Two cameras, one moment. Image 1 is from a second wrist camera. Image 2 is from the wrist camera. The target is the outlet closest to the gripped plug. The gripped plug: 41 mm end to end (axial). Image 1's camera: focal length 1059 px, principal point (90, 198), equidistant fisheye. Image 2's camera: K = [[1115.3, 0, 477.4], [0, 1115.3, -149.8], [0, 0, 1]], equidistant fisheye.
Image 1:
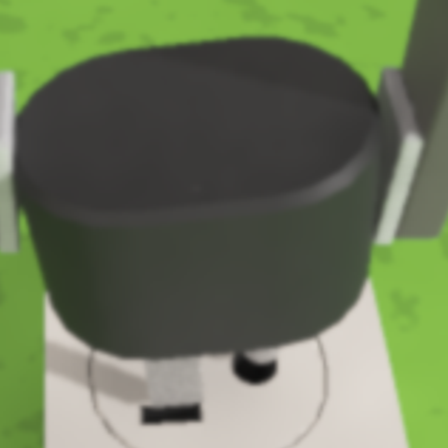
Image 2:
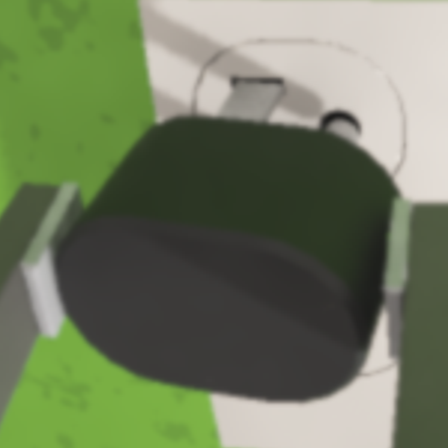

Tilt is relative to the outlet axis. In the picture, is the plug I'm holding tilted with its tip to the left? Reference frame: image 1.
No
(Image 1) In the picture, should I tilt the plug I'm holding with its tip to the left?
Yes
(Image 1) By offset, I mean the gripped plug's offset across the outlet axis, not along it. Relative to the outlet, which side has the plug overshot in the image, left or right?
Right
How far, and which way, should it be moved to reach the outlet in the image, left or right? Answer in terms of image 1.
1 mm left
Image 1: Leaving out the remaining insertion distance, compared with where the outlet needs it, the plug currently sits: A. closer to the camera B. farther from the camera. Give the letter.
B
